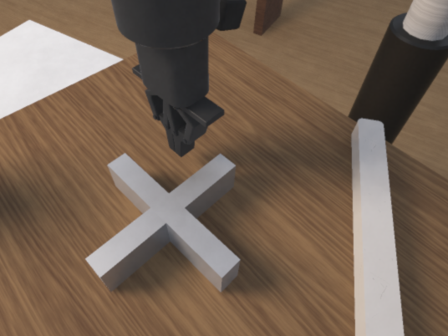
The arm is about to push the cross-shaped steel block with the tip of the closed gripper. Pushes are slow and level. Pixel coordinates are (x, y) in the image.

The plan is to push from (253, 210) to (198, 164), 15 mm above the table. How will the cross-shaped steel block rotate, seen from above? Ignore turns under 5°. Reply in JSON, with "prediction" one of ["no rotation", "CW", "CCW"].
{"prediction": "CCW"}
